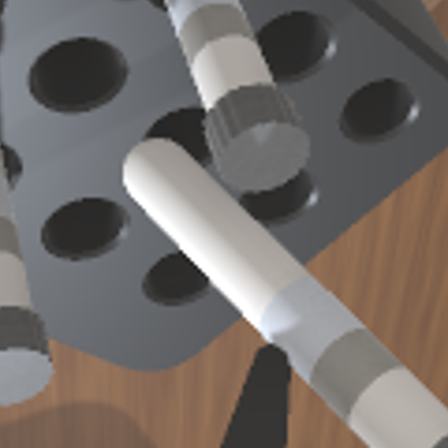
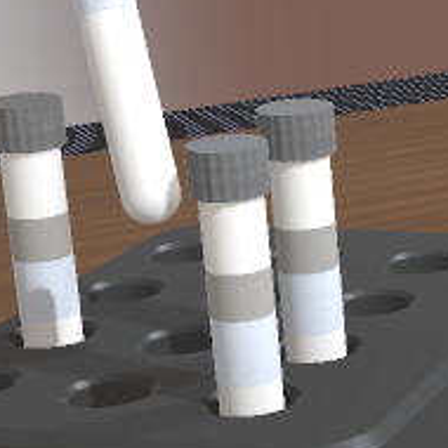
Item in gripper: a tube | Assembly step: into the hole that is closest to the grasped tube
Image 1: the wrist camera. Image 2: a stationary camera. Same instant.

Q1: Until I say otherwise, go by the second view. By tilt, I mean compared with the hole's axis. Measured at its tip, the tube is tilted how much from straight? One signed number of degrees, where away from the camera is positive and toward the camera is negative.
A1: -20°
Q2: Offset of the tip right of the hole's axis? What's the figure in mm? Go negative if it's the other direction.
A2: -2
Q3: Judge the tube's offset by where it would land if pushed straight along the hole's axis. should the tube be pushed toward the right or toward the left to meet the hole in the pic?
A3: toward the right
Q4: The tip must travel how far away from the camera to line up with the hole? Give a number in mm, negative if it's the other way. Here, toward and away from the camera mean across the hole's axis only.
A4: -4
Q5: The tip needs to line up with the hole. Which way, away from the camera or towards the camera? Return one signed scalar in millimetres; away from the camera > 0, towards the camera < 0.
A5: -4
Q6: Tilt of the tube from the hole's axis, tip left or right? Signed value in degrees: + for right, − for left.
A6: +7
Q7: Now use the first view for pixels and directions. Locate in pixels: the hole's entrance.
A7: (78, 76)
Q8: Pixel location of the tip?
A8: (139, 153)
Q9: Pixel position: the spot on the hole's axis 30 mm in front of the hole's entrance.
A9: (123, 240)
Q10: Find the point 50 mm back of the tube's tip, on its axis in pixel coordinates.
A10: (404, 424)
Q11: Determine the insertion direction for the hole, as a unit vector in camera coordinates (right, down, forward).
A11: [-0.34, -0.64, 0.69]
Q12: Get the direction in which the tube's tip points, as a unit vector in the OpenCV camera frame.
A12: [-0.65, -0.53, 0.55]
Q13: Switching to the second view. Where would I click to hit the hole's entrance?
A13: (182, 340)
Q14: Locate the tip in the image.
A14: (157, 222)
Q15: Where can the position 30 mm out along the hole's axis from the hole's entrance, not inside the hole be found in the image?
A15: (160, 137)
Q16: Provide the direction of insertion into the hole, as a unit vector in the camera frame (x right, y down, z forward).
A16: [0.03, 0.96, 0.28]
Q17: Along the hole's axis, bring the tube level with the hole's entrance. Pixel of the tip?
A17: (169, 332)
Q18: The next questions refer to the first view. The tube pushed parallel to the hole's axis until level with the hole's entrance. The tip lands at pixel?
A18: (113, 69)
